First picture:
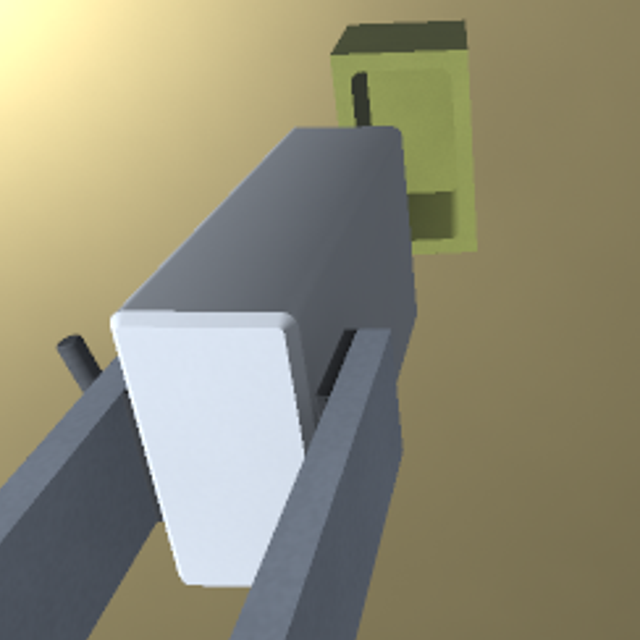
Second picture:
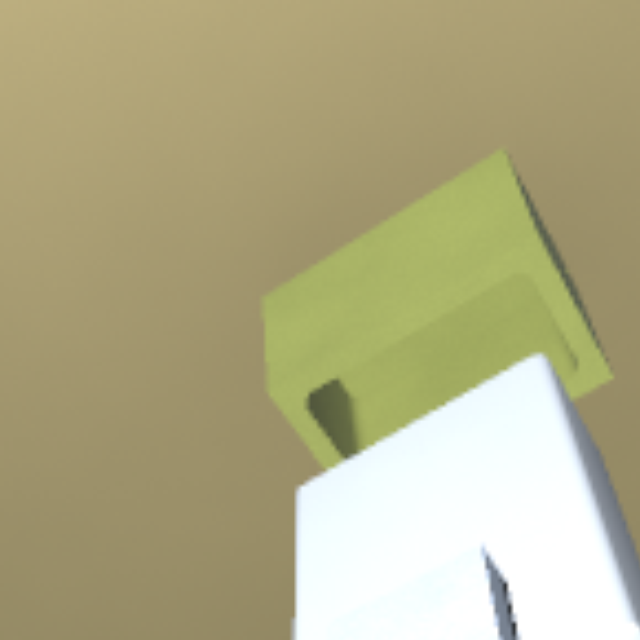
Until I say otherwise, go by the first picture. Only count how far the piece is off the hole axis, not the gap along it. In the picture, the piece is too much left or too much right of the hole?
Too much left

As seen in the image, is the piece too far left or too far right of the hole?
Too far left

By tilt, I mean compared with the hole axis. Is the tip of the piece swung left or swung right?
It's swung right.
